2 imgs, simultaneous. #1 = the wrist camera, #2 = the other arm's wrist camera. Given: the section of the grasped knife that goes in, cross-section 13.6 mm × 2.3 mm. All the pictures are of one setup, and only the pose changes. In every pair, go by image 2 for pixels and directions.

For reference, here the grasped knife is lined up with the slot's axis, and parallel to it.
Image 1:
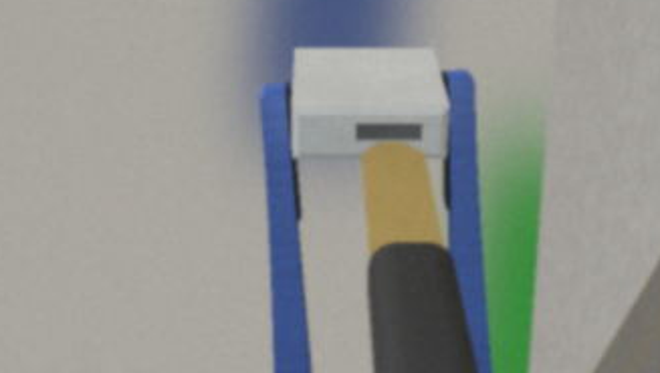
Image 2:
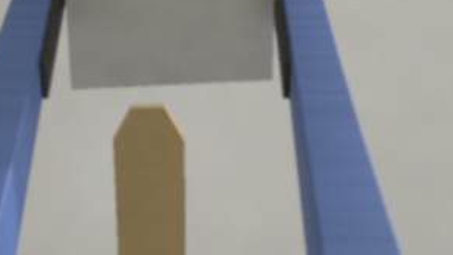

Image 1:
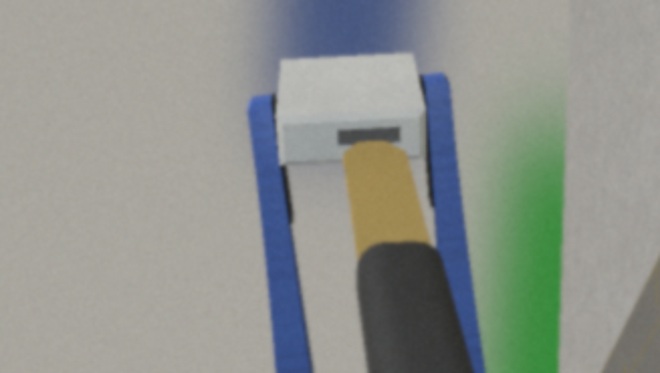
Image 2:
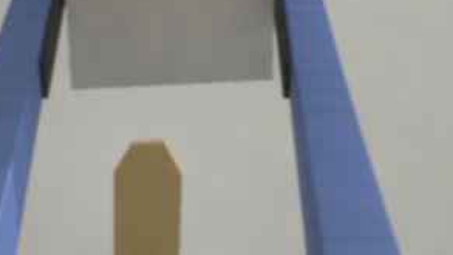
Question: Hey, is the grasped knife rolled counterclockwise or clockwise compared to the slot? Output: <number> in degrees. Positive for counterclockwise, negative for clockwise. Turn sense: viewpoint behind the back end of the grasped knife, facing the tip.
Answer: -3

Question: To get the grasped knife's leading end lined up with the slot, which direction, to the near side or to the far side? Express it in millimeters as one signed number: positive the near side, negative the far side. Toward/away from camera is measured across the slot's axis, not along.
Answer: +6

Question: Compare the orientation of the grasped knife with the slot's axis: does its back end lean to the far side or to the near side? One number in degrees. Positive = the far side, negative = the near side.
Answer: 0

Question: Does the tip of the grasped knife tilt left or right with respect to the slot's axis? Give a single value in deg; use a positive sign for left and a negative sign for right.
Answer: -2
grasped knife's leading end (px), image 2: (148, 141)
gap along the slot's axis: 22 mm
